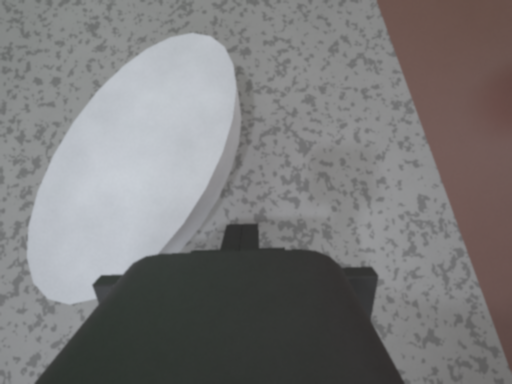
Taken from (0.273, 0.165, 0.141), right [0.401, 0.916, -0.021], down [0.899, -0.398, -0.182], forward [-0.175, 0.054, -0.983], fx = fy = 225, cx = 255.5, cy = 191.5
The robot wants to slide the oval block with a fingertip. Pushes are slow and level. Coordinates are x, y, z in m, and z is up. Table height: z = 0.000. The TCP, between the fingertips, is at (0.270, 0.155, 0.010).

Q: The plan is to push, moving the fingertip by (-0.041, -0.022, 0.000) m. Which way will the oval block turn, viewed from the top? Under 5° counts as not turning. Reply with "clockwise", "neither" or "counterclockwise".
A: neither

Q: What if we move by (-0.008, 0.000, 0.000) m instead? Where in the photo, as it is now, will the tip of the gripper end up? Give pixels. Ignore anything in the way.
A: (238, 222)

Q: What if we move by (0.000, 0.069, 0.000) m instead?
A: (351, 187)

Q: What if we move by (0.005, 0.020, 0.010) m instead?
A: (280, 229)

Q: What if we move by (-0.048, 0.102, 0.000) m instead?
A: (361, 98)
